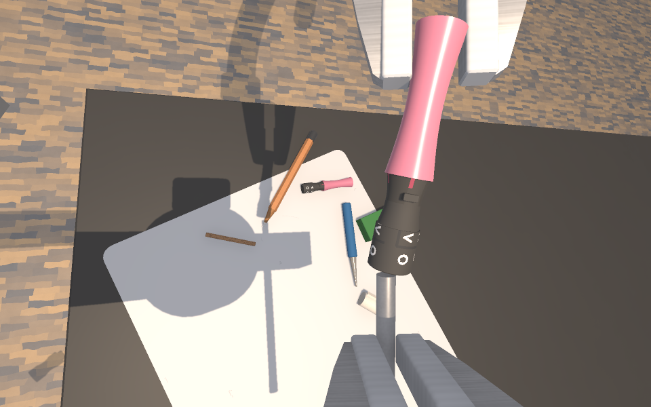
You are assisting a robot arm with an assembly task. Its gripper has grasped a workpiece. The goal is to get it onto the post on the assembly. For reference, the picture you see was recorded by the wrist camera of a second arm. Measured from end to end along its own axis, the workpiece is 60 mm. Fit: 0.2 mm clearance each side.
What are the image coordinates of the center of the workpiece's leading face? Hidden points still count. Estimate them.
(388, 267)
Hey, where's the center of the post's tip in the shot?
(386, 274)
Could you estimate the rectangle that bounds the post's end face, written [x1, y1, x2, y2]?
[376, 271, 395, 277]
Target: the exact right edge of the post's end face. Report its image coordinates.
(395, 275)
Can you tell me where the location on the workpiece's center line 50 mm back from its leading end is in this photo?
(431, 70)
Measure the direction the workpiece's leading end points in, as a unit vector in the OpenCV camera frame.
[-0.18, 0.97, 0.14]
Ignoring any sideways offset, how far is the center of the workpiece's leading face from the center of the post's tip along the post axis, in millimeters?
3.2 mm
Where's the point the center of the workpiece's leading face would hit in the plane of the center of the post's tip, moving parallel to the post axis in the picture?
(388, 279)
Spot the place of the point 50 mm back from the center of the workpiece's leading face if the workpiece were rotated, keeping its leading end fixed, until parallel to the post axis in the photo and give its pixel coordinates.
(390, 72)
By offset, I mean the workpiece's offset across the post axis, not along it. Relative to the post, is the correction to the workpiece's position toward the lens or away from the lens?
Away from the lens
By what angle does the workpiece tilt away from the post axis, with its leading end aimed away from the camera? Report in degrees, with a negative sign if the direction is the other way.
3
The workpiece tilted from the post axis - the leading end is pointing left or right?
left
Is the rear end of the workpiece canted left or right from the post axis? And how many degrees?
right, 11°
